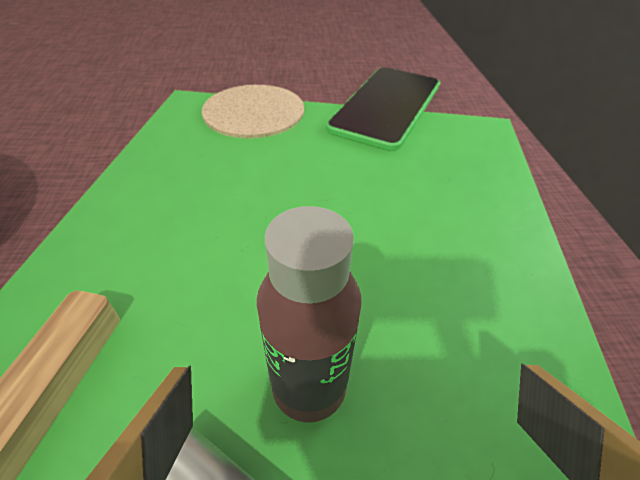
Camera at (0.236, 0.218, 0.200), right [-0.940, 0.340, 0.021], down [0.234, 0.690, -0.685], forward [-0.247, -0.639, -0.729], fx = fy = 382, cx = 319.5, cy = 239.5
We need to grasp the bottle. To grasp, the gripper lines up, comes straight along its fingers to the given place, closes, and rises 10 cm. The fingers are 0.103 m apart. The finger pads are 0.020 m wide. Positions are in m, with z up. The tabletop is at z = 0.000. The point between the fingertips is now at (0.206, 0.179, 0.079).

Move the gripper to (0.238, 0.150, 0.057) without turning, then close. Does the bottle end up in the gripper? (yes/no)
no

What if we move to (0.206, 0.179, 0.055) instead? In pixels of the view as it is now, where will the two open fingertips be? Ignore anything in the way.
(207, 421) and (492, 418)

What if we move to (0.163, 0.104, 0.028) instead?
(275, 278) and (457, 278)

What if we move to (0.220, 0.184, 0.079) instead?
(145, 428) and (491, 424)
